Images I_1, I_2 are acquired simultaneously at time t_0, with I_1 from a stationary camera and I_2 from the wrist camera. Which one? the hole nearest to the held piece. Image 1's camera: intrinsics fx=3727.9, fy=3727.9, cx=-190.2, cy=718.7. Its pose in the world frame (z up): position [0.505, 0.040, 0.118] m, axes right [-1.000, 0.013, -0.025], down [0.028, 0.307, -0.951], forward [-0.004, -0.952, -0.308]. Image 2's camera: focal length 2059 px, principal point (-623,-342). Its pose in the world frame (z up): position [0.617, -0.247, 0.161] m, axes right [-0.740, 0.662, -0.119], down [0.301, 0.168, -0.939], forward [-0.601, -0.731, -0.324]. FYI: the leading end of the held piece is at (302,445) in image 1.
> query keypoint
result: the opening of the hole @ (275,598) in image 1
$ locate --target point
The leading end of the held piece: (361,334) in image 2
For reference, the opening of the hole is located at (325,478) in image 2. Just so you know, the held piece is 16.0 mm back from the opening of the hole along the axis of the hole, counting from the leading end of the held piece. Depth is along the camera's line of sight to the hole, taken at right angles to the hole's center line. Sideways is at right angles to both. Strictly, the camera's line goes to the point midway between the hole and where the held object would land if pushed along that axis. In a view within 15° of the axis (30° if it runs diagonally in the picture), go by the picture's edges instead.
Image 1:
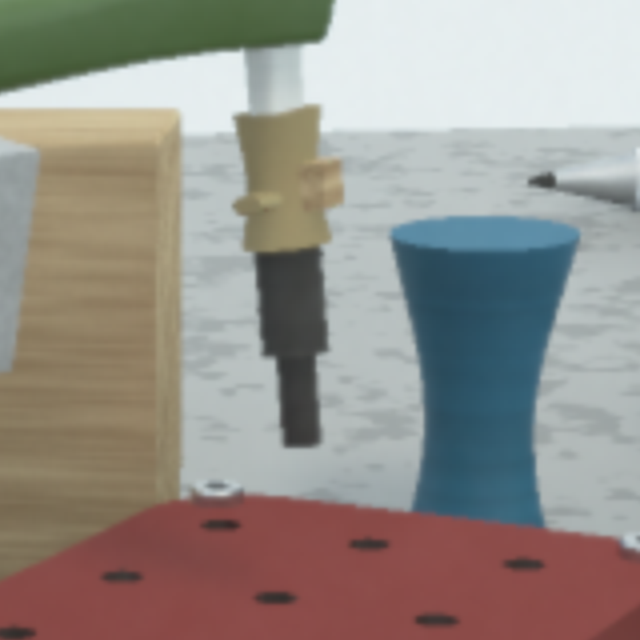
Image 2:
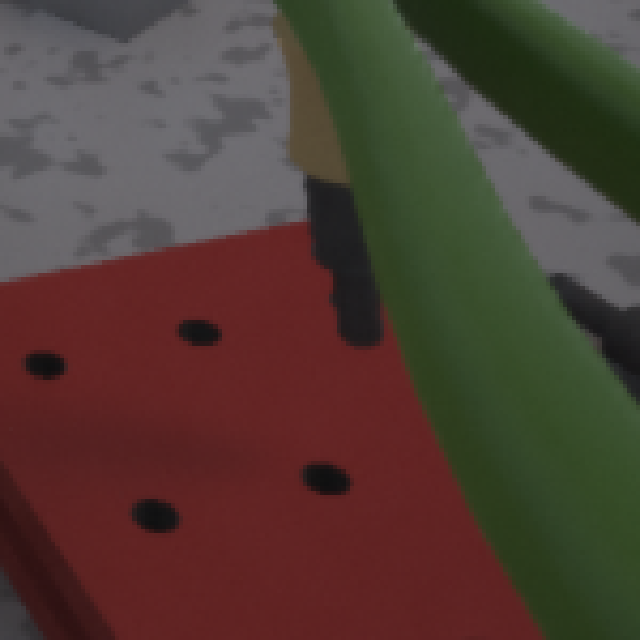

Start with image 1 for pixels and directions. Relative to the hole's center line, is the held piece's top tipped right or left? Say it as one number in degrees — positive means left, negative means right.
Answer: +5.1
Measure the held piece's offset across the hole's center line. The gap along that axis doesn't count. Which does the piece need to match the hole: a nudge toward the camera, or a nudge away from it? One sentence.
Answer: It needs a nudge away from the camera.
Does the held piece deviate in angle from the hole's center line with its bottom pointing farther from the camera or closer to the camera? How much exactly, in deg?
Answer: closer, 4.7°
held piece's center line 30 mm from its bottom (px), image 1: (279,138)
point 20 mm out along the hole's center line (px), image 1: (278,402)
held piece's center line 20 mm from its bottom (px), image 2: (340,150)
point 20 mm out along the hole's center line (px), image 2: (332,302)
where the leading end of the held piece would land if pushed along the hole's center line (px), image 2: (355,475)
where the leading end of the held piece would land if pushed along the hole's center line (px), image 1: (299,602)
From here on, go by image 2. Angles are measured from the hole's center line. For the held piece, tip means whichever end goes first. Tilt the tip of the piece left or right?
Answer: Left
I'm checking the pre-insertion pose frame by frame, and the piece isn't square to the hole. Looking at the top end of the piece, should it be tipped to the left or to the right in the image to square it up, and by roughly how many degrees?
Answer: To the right, about 6.6°
